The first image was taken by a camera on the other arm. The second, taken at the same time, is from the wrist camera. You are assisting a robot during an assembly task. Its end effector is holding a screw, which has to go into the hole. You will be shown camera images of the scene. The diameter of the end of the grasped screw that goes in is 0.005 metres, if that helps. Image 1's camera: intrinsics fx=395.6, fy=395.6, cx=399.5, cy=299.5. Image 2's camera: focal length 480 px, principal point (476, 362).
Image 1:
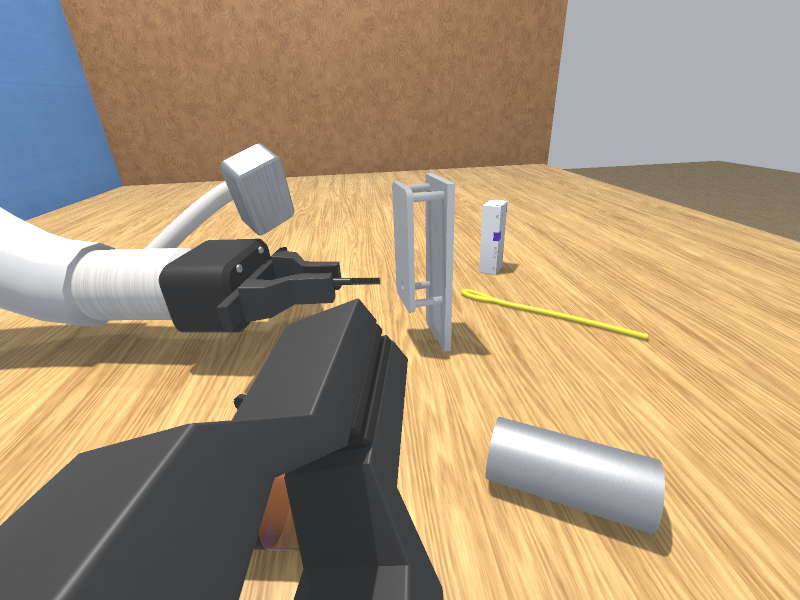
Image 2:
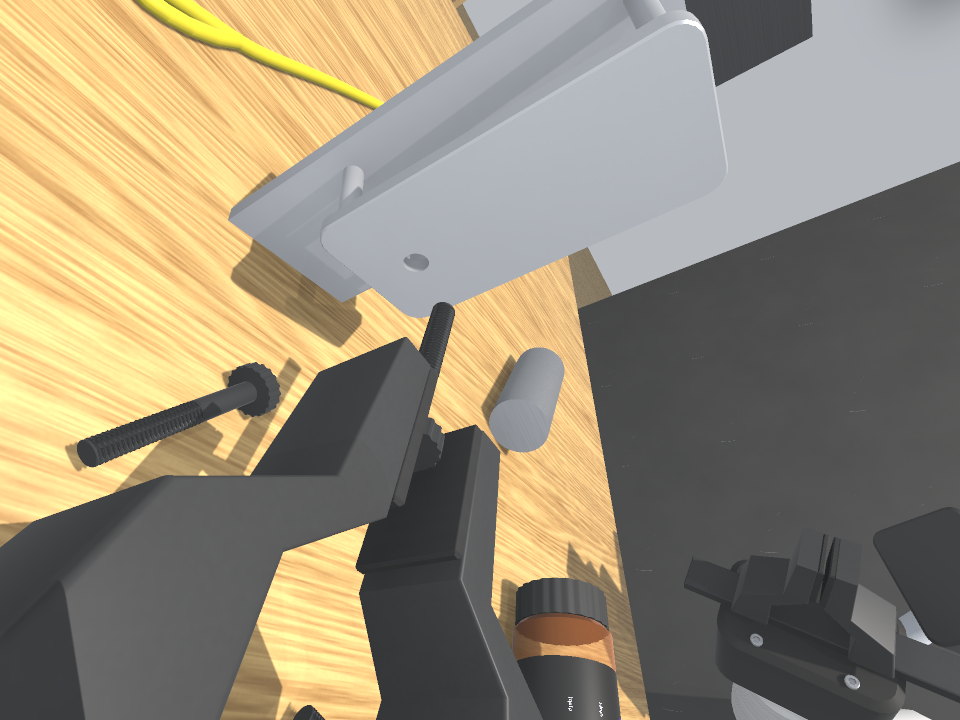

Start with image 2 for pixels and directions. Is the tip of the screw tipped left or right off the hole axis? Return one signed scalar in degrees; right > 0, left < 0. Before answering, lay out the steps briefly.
Tip at (444, 310)
10 mm back along its center line: (435, 340)
If it were straight, that would be at (445, 350)
The difference has a component of 10.3 px left
At about 5.03 px/mm, that's 10.3 / 5.03 = 2.0 mm
Its tail end leans asin(2.0 / 10) = 12° that way, so its tip points right
So: +12
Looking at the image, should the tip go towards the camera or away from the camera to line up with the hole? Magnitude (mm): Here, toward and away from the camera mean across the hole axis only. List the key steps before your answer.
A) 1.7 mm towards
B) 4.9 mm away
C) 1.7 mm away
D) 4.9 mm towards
Image 2: tip at (444, 310), hole at (416, 262)
Image 1: tip at (380, 281), hole at (402, 284)
Let g be the gap along the axis, d the offset away from image 2's camera, and s the offset to the right in image 2
s ≈ 6.0 mm
In image 2 it looks 9.8 mm out along the axis: 0.72 g + 0.69 d - 0.03 s = 9.8
In image 1 it looks 14.2 mm out along the axis: 0.98 g - 0.11 d - 0.19 s = 14.2
Solving: g = 15.5 mm, d = -1.7 mm
So: C
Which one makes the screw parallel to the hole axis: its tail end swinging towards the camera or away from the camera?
away
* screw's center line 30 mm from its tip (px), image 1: (335, 281)
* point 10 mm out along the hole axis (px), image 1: (388, 286)
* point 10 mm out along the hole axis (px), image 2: (416, 296)
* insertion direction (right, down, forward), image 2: [-0.07, -0.85, 0.53]
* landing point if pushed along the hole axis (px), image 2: (442, 257)
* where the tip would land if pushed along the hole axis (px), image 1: (402, 277)
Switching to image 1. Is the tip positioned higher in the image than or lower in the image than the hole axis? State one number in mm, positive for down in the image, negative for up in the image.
-4.6
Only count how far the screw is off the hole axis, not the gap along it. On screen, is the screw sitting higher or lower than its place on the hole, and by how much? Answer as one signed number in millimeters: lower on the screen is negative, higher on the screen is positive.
+4.6 mm
